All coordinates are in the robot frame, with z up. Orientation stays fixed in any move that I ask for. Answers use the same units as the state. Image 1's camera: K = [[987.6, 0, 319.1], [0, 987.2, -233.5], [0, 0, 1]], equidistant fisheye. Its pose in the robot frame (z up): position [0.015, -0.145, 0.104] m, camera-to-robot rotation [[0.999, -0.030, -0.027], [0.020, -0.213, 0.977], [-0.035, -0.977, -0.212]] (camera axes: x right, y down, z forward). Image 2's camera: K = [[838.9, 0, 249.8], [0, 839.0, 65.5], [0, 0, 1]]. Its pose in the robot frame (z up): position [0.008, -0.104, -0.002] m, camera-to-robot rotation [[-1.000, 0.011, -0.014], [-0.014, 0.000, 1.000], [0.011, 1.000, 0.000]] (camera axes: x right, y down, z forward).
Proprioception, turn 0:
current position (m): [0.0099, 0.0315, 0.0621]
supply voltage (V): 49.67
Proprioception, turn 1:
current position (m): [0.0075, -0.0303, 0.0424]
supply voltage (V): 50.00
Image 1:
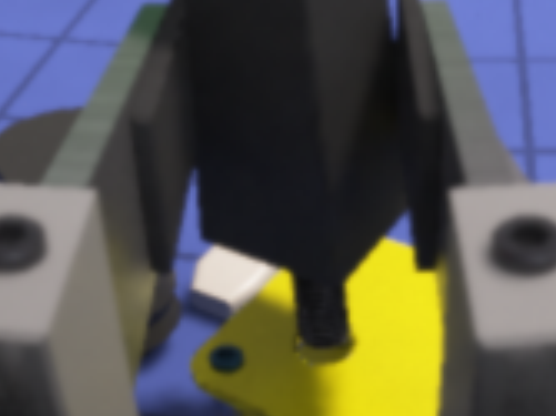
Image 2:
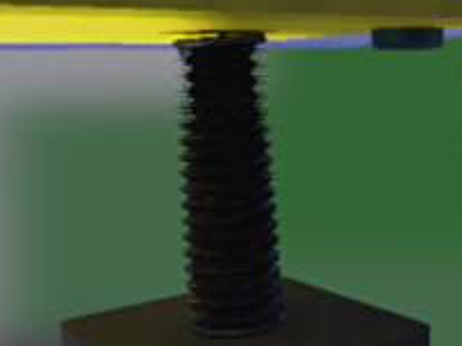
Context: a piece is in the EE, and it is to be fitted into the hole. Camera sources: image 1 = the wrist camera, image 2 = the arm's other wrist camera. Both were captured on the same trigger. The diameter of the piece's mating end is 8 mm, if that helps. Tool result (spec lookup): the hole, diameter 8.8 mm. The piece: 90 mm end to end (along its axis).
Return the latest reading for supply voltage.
50.00 V
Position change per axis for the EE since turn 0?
[-0.0024, -0.0618, -0.0197]
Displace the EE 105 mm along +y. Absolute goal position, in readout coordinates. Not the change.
[0.0075, 0.0747, 0.0424]
